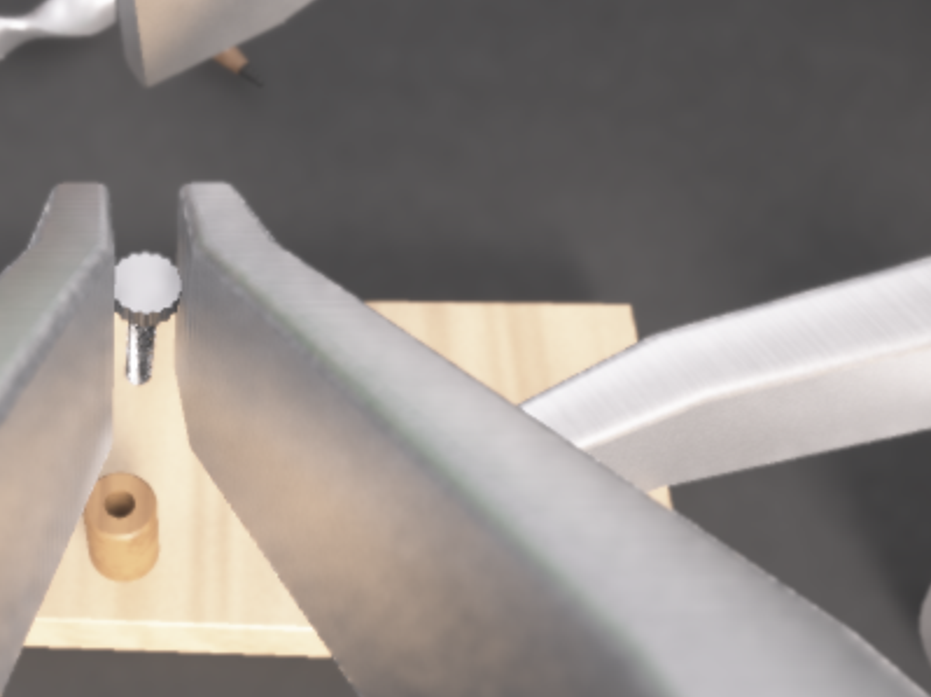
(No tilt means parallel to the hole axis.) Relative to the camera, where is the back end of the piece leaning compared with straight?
Toward the camera
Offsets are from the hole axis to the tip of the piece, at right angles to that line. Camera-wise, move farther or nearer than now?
Nearer
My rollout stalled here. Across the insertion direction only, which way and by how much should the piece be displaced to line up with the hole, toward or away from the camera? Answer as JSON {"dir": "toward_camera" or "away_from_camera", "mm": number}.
{"dir": "toward_camera", "mm": 9.2}
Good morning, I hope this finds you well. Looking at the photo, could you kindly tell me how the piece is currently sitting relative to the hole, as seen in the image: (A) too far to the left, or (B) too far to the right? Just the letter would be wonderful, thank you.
B
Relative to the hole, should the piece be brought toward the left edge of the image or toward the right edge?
It should be brought toward the left edge.
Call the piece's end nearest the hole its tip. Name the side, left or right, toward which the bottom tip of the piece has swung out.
left
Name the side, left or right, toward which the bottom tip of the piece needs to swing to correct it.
right
